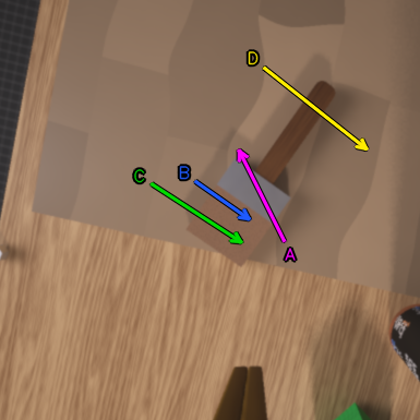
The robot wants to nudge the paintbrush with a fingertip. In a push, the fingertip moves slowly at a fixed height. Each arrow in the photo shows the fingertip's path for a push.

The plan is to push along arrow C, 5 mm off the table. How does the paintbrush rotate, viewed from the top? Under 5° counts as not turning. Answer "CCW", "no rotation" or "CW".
CCW
